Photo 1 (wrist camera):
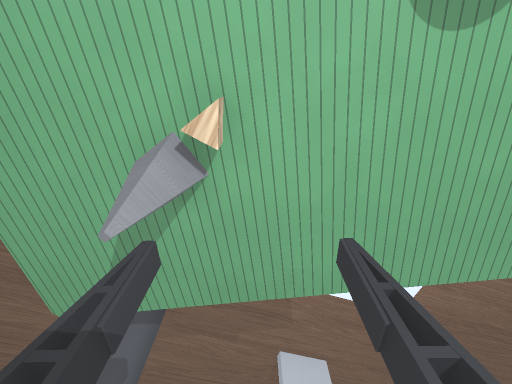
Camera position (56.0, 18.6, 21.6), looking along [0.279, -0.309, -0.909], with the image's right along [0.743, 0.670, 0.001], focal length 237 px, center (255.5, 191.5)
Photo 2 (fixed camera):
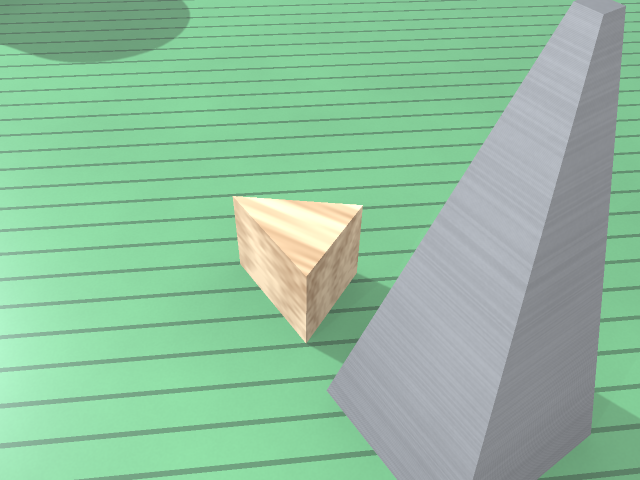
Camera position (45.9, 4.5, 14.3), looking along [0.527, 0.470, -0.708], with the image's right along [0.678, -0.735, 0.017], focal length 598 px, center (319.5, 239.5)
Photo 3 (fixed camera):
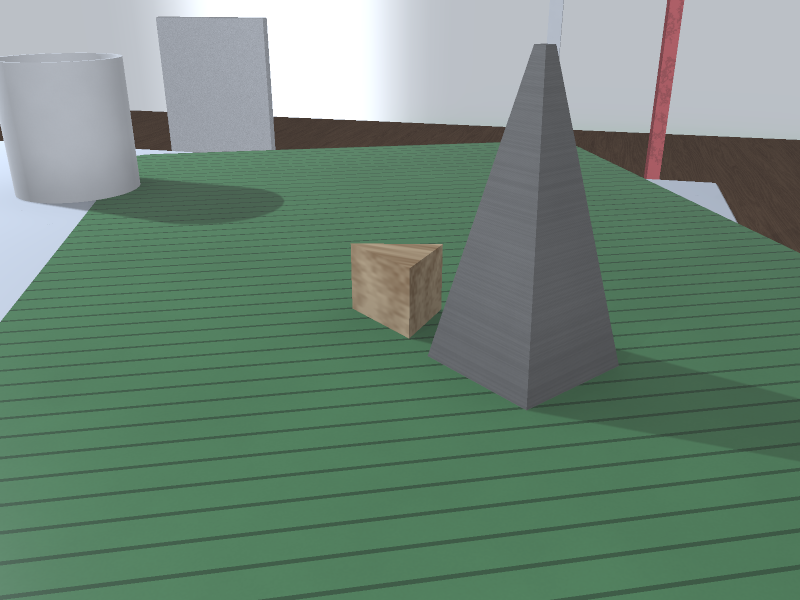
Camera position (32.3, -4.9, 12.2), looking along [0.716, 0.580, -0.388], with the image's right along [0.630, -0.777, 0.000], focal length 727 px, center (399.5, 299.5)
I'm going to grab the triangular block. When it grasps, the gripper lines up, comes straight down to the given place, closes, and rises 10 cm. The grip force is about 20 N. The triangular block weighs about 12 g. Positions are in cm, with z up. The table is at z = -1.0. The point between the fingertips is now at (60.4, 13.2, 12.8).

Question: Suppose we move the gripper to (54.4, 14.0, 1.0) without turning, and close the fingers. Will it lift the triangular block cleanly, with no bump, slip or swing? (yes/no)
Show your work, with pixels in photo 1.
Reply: Open fingertips: (156, 115) and (254, 114)
Their height above the table: 2.0 cm
Way in: clear.
The fingers overlap it by 1.2 cm from their tips.
Width at the pads: 2.2 cm
Once gripped, the pads press on it about 25° from head-on.
Weight: about 12 g
Center of mass: (208, 124), 0.8 cm horizontally from the middle of where it's gripped
The pads can hold that.
Answer: yes

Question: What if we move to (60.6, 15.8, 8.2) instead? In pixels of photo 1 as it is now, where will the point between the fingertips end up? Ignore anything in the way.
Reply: (281, 178)

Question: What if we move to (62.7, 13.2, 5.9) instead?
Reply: (273, 209)
